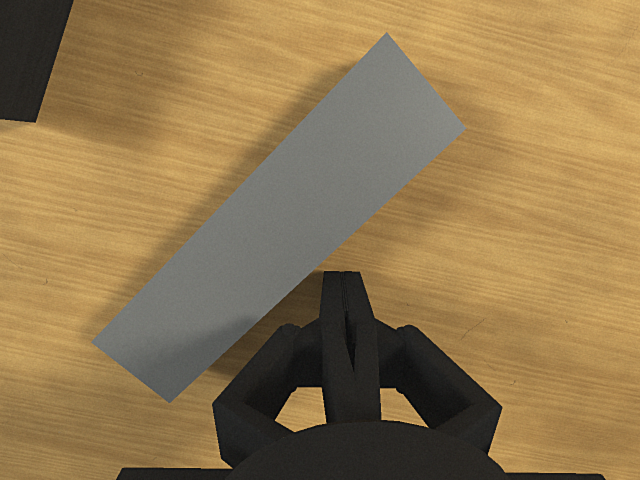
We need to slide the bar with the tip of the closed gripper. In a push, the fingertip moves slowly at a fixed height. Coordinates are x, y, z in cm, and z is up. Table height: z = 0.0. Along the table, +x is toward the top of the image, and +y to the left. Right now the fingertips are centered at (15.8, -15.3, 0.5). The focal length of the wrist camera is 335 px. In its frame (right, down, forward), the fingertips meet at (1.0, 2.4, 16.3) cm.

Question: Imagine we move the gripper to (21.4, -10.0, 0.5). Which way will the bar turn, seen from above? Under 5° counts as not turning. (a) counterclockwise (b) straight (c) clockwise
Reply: a

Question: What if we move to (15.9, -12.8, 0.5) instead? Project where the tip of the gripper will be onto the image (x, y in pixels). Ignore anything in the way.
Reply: (290, 286)

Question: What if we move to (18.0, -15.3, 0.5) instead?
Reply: (342, 245)
